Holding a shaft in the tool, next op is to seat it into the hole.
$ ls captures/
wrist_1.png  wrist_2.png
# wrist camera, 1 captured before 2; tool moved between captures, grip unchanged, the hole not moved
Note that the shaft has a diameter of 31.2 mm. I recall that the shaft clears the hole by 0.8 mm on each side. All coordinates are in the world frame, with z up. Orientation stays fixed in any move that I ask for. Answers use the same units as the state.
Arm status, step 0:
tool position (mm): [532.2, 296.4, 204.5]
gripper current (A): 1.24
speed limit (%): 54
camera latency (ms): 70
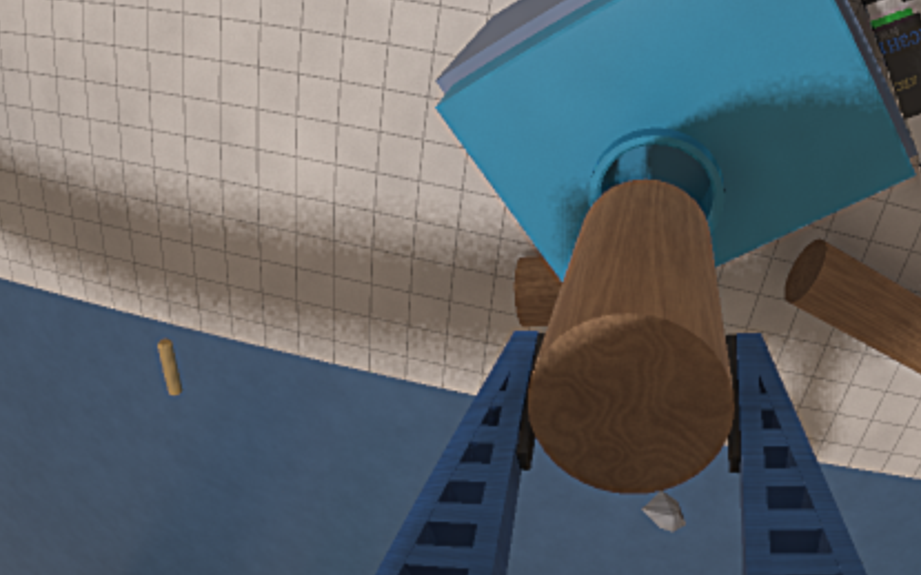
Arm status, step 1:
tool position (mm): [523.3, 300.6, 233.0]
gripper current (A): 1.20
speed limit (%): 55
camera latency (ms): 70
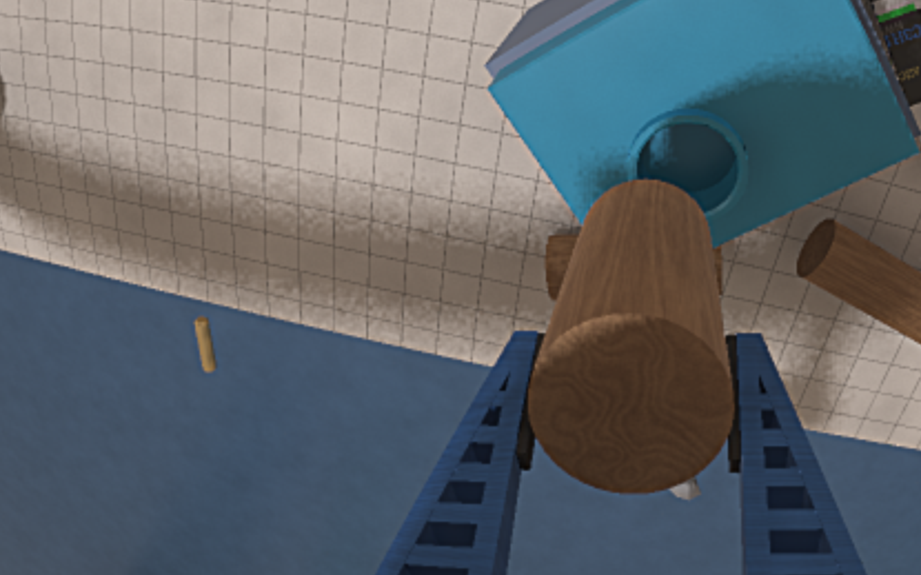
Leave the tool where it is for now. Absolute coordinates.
[523.3, 300.6, 233.0]
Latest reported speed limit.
55%
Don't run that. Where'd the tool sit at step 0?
[532.2, 296.4, 204.5]
